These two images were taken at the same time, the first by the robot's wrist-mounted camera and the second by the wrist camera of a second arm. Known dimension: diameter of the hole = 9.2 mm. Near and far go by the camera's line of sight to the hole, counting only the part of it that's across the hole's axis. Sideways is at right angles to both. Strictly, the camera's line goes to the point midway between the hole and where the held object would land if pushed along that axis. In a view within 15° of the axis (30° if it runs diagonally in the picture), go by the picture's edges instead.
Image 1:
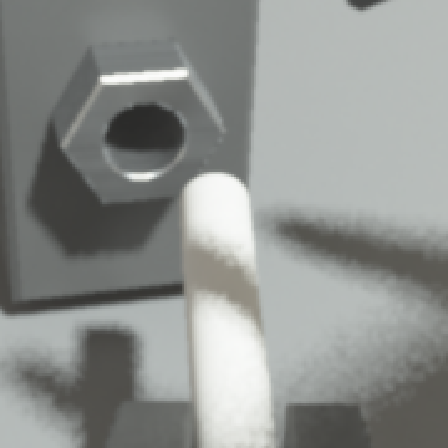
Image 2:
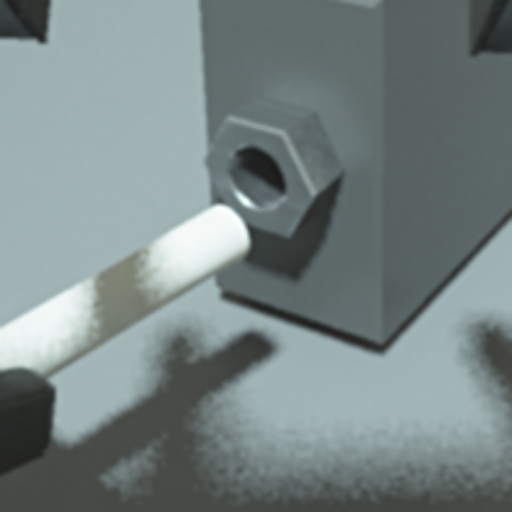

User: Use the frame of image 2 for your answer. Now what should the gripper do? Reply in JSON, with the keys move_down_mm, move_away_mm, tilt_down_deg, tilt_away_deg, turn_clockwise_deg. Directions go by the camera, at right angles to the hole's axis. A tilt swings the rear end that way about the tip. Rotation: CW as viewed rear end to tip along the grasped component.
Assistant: {"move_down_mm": -3.5, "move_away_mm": 3.4, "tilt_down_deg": 5, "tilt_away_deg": -9, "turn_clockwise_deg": 0}
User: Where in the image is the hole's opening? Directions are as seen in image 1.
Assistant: (144, 140)
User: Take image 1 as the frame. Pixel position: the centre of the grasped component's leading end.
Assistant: (214, 202)
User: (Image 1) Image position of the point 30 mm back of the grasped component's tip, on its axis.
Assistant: (231, 404)
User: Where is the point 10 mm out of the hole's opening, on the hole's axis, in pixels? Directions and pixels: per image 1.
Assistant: (163, 191)
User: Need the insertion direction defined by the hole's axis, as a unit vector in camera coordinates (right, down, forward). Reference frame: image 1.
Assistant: [-0.24, -0.65, 0.72]
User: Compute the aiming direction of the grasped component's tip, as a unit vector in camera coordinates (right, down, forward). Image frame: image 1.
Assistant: [-0.07, -0.69, 0.72]
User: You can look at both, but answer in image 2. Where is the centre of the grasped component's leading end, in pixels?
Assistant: (228, 232)
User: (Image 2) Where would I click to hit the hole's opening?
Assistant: (256, 178)
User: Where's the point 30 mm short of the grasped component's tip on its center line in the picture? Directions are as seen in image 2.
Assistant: (21, 355)
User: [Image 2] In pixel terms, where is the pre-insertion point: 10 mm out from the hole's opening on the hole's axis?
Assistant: (210, 211)
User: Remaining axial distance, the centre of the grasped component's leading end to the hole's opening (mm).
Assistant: 12.7 mm
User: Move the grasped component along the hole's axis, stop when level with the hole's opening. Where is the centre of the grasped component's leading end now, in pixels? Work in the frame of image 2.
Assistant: (286, 188)
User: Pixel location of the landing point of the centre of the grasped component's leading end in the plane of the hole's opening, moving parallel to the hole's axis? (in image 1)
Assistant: (188, 138)
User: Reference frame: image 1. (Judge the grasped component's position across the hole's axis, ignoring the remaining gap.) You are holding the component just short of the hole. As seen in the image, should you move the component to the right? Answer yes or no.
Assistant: No
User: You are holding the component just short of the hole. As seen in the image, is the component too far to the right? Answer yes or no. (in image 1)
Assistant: Yes
